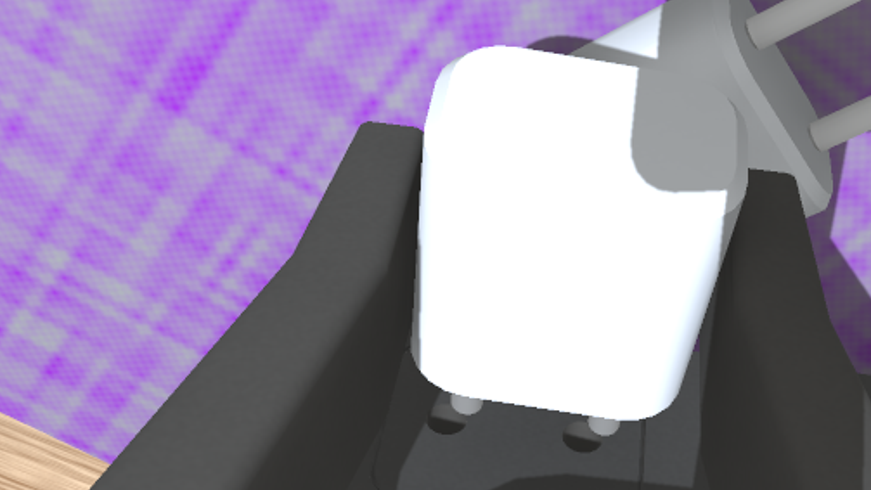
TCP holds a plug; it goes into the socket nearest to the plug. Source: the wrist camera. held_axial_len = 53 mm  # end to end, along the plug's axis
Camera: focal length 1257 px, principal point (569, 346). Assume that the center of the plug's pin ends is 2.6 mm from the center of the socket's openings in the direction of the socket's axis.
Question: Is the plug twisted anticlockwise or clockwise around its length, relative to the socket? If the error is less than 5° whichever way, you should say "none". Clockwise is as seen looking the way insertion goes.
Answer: none

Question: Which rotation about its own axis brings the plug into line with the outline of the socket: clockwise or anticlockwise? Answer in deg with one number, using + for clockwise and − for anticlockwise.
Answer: 0

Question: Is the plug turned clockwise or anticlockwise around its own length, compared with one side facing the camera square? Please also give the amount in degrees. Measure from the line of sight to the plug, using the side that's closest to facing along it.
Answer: anticlockwise, 3°

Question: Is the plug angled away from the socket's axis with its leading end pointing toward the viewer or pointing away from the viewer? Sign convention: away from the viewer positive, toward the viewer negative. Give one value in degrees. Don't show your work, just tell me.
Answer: 6

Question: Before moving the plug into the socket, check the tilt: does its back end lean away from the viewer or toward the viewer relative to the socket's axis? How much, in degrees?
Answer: toward, 6°

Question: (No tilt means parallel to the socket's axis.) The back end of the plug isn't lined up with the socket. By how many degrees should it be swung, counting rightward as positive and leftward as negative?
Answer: -2°

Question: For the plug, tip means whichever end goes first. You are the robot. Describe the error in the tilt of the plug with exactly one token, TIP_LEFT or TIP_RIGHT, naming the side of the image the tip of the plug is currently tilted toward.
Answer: TIP_LEFT

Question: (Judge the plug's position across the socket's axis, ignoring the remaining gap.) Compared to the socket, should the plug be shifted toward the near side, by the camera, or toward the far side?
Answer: Toward the near side, 0.7 mm.
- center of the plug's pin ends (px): (535, 414)
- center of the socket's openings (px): (514, 428)
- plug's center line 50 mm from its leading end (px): (588, 141)
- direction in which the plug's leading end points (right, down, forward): [-0.13, 0.63, 0.77]
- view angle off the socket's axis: 41°
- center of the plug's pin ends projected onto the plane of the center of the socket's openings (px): (533, 426)
